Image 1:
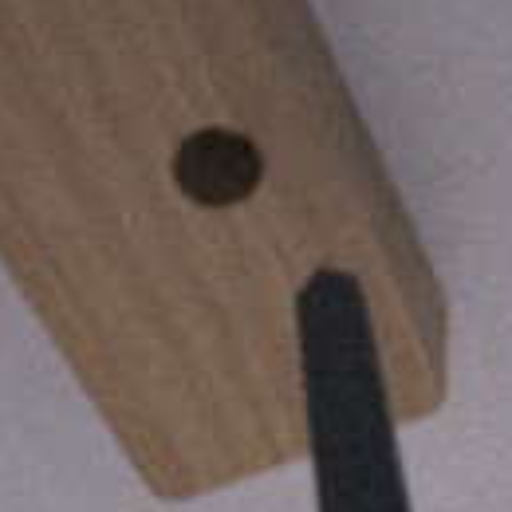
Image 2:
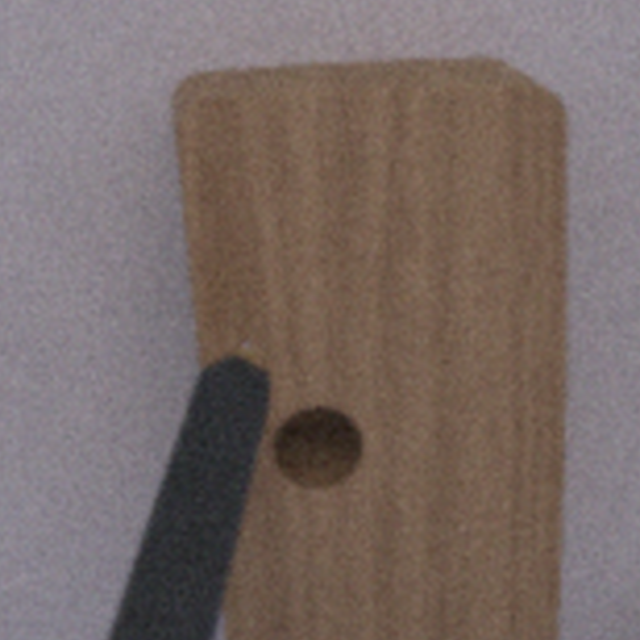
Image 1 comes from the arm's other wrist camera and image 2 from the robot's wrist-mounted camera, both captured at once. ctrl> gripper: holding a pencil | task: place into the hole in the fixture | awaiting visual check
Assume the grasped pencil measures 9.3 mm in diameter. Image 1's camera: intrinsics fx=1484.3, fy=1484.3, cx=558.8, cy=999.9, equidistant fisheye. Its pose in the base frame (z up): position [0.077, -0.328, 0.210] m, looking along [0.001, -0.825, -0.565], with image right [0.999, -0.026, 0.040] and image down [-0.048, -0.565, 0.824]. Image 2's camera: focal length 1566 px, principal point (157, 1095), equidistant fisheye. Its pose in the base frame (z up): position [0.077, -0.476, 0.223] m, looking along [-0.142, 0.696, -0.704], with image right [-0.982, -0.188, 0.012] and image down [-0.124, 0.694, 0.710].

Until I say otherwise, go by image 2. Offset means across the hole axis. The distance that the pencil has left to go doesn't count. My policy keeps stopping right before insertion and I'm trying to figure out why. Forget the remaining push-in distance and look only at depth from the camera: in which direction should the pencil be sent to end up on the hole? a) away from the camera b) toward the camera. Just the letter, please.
a
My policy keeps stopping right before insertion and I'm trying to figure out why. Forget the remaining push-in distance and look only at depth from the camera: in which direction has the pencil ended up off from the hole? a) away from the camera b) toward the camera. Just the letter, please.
b
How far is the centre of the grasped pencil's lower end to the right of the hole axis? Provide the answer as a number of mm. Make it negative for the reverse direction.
-5.8
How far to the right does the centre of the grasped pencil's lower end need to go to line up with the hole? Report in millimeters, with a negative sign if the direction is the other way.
5.8
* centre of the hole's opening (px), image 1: (217, 167)
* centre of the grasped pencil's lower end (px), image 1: (324, 259)
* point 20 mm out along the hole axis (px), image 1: (193, 232)
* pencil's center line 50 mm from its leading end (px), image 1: (352, 432)
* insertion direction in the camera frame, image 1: [-0.04, -0.82, 0.57]
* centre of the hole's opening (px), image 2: (318, 448)
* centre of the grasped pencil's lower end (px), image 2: (247, 346)
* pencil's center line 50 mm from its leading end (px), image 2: (195, 523)
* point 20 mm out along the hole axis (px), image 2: (334, 508)
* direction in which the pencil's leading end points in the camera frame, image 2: [0.15, -0.74, 0.66]
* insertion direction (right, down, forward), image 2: [-0.01, -0.71, 0.70]
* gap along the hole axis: 4.3 mm
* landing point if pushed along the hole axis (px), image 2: (245, 336)
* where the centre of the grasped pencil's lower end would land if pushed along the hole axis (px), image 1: (327, 245)
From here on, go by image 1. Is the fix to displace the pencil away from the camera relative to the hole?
No
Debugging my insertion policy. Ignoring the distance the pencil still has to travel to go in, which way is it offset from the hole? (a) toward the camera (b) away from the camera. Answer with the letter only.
b
